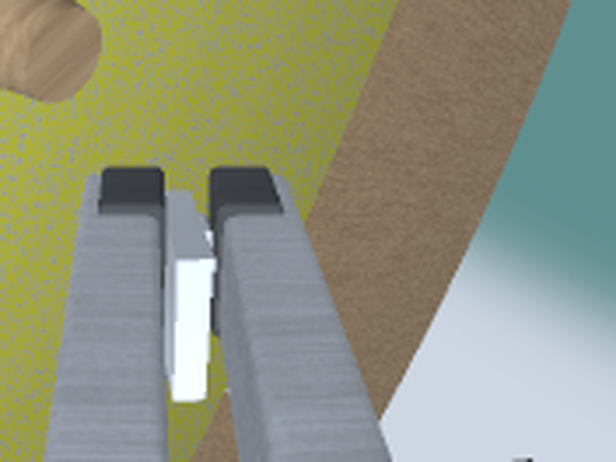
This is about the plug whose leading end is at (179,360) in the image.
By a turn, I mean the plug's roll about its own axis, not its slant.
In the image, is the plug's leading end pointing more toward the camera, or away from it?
away
